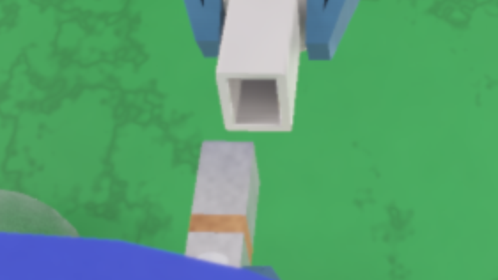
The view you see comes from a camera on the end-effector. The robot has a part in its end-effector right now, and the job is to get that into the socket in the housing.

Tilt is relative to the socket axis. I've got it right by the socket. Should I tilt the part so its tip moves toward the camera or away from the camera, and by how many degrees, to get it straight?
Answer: Tip away from the camera, 6°
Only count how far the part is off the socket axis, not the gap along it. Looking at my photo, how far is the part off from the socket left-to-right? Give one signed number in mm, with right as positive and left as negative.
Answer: -1.8 mm
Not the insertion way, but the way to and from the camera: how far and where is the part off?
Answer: 5.0 mm too close to the camera
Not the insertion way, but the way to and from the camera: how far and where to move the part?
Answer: 5.0 mm farther from the camera
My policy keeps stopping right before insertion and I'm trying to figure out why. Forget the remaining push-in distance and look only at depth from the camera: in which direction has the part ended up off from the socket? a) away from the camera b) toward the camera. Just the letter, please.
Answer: b
